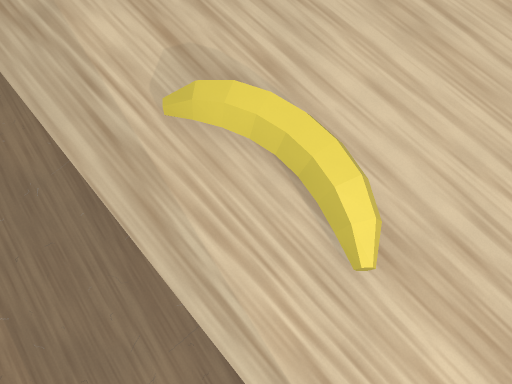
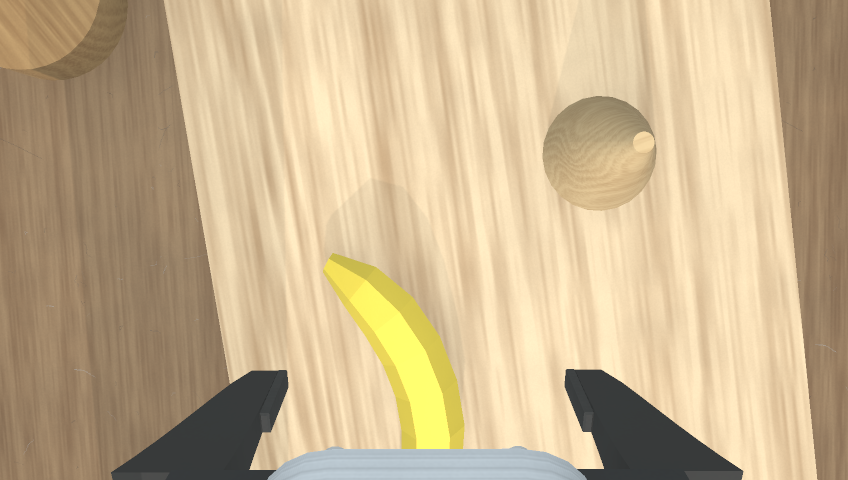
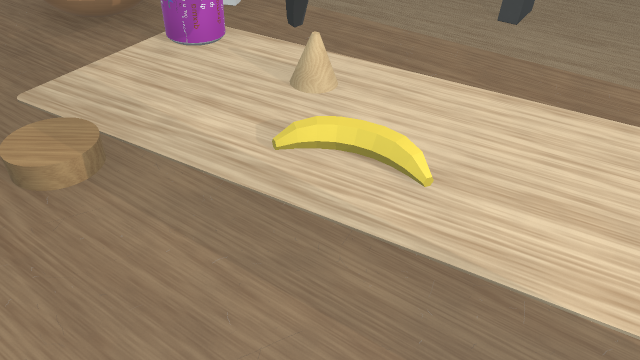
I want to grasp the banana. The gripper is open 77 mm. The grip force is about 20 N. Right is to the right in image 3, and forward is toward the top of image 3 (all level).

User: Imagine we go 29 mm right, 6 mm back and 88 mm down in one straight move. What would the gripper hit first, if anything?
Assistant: Nothing
